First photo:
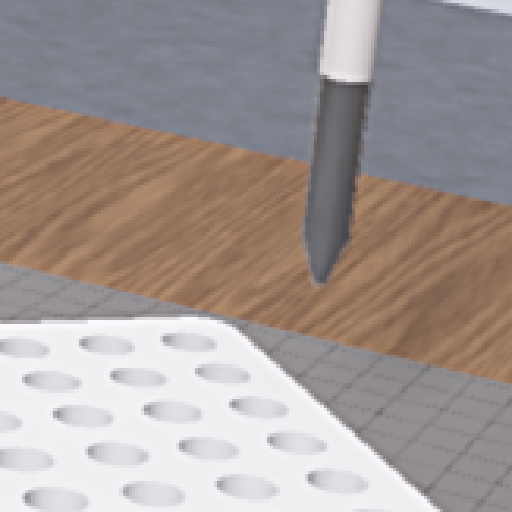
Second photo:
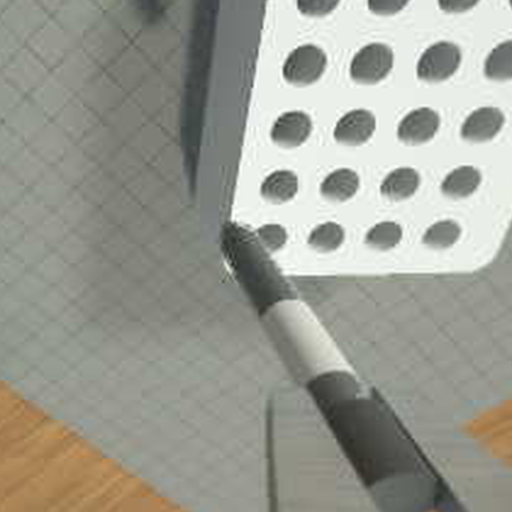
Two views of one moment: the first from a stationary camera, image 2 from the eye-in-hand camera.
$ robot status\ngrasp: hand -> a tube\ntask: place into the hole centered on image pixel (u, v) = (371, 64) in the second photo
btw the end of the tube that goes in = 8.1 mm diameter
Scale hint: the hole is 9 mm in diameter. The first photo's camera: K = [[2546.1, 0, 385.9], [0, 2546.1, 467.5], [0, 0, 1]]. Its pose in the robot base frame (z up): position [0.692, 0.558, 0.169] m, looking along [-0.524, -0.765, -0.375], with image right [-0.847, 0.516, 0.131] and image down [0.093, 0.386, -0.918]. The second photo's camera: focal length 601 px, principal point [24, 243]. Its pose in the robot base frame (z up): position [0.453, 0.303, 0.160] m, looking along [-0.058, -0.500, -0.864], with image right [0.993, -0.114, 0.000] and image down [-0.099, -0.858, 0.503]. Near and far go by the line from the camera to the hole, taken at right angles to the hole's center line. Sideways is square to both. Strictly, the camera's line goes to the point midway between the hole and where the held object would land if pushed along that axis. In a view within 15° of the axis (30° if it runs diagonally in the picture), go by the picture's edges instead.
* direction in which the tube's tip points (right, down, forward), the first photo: [-0.13, 0.92, 0.37]
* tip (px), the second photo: [227, 223]
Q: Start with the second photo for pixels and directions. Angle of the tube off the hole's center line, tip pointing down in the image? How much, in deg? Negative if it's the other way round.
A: 0
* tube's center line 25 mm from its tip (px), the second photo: [267, 289]
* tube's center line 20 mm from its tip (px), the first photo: [335, 162]
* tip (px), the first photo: [319, 285]
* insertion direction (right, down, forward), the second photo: [0.00, -0.50, 0.86]
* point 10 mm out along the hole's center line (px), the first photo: [216, 383]
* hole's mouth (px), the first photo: [208, 448]
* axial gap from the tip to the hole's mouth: 13 mm
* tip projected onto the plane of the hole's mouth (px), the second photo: [211, 196]
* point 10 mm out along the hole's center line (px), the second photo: [397, 77]
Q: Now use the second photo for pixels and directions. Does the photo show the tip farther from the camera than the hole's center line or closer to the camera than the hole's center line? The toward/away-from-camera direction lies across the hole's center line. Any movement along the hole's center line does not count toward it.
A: closer
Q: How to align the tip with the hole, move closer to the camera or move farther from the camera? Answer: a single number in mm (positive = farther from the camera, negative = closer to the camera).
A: 4
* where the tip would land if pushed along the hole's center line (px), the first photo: [309, 365]
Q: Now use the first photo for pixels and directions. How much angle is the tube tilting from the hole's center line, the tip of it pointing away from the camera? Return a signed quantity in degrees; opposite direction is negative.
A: 0
